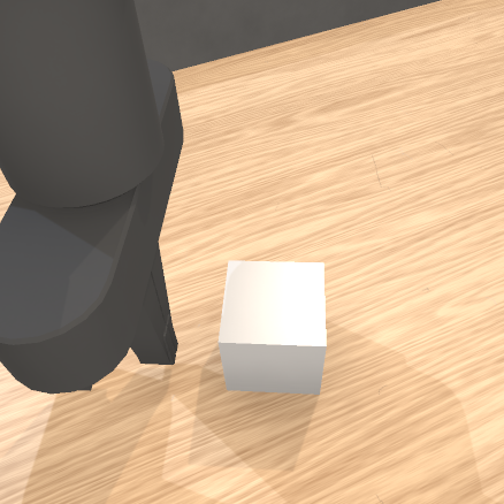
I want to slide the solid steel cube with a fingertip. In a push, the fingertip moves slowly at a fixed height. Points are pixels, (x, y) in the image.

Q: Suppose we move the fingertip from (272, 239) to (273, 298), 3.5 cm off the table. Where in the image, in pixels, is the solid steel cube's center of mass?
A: (274, 327)

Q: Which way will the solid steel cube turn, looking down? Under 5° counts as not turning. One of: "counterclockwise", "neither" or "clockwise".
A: neither
